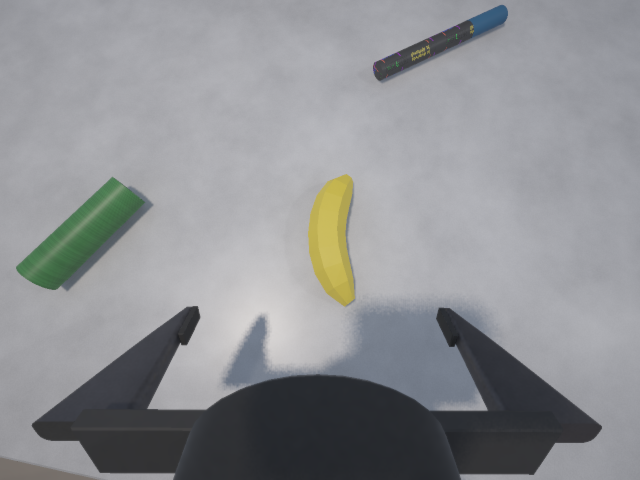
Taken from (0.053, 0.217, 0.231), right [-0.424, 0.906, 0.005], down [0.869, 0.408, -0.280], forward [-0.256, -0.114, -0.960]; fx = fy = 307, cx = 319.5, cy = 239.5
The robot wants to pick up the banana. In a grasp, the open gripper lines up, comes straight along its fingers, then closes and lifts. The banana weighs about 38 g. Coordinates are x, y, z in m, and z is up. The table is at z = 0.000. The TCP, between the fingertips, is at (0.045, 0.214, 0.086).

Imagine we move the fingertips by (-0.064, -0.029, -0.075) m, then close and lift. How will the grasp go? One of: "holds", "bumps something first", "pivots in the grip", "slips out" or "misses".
holds

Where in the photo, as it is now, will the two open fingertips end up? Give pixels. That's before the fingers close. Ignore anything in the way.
(247, 222) and (391, 223)

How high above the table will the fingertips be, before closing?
0.011 m
